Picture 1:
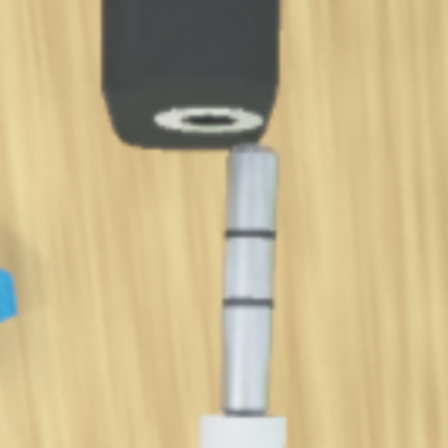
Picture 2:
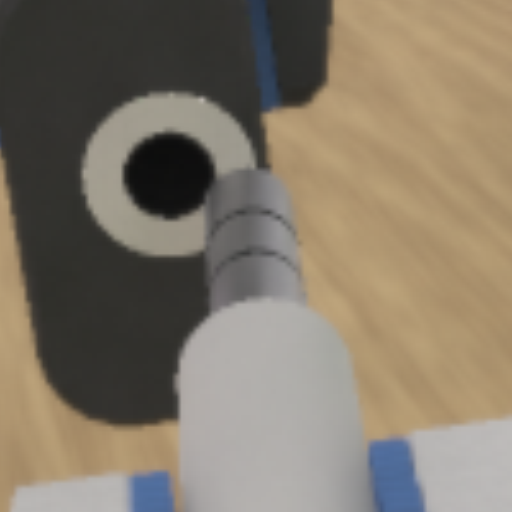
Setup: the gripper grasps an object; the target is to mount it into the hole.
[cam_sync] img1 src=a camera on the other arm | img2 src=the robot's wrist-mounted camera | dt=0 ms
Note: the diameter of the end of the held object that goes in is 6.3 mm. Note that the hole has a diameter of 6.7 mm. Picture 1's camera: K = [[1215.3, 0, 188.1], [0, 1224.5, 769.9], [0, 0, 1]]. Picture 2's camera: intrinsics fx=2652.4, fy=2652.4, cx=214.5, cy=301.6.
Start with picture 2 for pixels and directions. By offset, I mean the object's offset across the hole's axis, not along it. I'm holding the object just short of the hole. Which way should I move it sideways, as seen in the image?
Left.
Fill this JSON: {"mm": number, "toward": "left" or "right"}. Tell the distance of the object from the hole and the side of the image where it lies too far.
{"mm": 5, "toward": "right"}
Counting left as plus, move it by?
5 mm
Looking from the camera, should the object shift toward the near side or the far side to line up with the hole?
Near side
